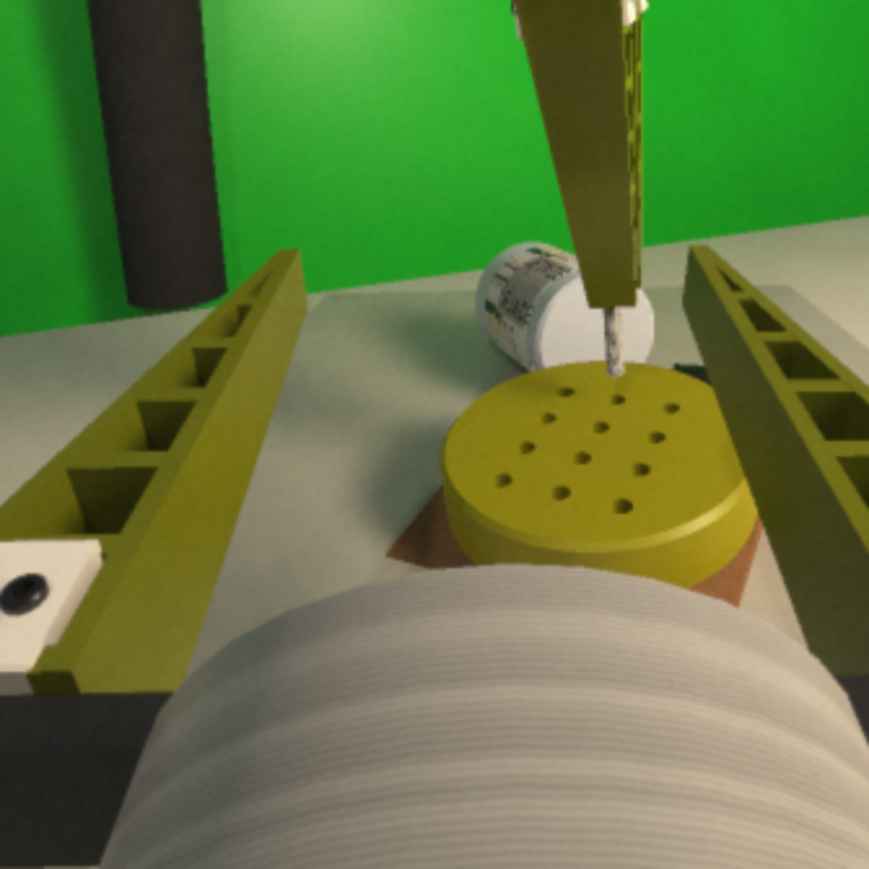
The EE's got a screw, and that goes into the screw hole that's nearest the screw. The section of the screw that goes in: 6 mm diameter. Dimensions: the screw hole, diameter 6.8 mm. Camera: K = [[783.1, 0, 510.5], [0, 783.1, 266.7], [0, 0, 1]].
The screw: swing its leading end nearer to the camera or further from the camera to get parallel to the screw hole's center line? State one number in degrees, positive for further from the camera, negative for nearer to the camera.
0.1
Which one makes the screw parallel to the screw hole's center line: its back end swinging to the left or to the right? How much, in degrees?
0.0°
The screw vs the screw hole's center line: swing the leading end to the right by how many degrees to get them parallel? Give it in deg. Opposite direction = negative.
0.0
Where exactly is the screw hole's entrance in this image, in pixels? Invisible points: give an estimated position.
(616, 399)
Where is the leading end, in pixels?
(615, 373)
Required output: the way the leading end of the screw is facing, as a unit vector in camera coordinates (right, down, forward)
[0.10, 0.92, 0.37]
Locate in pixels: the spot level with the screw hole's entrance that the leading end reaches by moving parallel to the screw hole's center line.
(617, 400)
